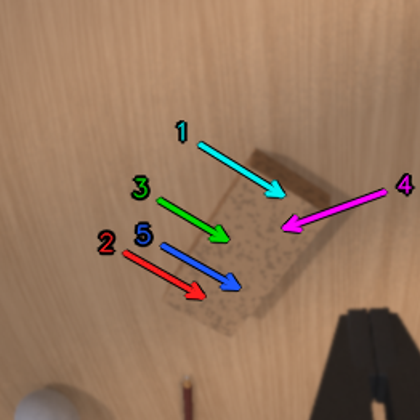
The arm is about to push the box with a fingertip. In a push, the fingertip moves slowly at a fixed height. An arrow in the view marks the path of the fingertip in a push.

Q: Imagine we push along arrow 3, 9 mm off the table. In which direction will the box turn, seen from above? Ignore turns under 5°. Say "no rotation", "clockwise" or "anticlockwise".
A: no rotation
